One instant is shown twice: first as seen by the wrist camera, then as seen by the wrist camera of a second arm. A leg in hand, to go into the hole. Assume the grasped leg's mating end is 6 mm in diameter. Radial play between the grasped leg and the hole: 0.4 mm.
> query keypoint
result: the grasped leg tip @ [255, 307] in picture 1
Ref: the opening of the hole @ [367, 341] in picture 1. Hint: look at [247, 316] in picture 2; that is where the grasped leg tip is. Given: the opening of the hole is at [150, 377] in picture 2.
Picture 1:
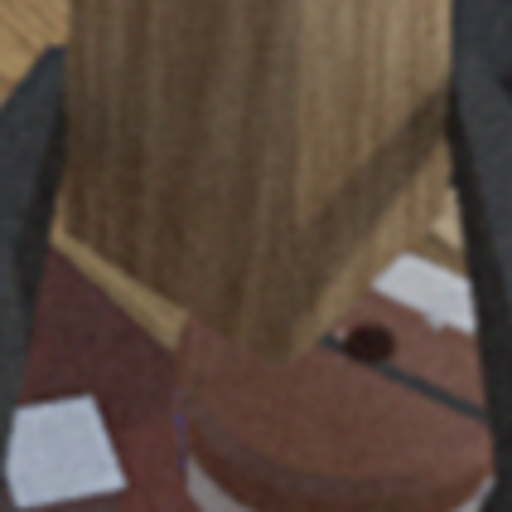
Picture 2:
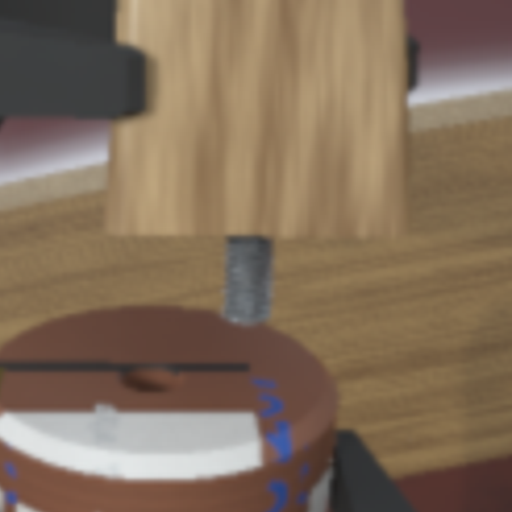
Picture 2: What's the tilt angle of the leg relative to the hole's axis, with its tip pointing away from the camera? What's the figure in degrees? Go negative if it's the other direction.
-3

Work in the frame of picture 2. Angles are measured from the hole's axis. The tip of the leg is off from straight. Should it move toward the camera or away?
away

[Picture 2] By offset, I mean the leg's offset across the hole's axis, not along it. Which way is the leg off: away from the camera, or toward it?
away

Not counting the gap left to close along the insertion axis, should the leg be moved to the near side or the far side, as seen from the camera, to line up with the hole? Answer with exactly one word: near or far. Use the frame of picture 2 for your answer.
near
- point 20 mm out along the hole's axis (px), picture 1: [384, 214]
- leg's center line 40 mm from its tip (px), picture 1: [261, 23]
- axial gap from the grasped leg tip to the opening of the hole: 4.6 mm
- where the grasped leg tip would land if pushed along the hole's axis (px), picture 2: [245, 350]
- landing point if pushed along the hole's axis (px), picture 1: [253, 335]

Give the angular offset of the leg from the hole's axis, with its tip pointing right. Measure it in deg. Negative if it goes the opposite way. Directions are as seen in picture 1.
1
